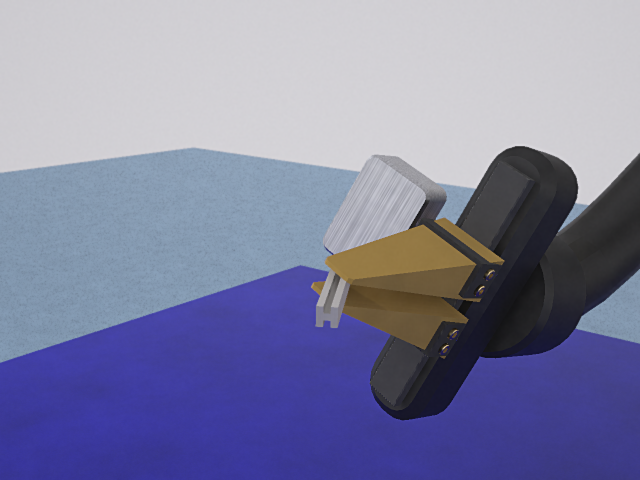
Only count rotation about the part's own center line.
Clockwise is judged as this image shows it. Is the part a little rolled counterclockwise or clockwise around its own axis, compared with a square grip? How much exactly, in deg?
26° counterclockwise
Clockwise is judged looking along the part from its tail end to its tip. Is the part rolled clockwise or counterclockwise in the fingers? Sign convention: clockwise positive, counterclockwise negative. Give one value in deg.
26
